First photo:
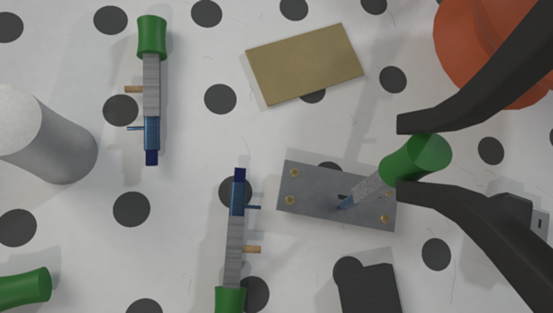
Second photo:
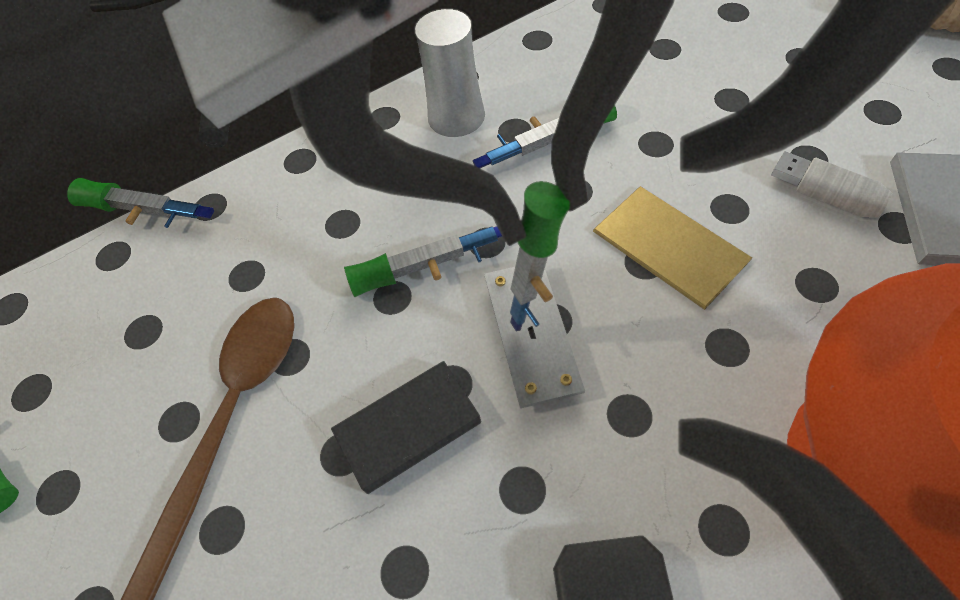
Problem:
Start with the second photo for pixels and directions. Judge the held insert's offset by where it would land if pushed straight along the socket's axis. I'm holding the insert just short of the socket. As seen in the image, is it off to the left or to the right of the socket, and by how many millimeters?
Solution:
To the left, 6.2 mm
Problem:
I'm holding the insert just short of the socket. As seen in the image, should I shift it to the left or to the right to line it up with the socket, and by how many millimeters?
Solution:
To the right, 6.2 mm
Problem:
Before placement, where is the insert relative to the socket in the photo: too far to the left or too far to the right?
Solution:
It's too far to the left.
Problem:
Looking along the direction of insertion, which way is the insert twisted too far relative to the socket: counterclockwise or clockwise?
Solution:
counterclockwise
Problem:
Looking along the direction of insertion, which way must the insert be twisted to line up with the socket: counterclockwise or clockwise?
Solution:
clockwise
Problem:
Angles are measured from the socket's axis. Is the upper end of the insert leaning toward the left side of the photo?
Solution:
No
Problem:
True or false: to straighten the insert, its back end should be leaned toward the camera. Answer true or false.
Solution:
true
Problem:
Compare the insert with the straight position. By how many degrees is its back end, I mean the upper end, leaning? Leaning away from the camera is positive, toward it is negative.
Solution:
+2.0°
